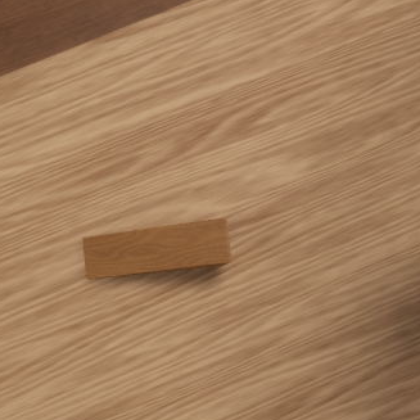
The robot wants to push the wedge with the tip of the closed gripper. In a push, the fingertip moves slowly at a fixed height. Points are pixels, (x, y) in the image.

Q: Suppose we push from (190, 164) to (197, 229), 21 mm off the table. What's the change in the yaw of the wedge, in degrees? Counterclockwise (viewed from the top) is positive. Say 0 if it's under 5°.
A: -13
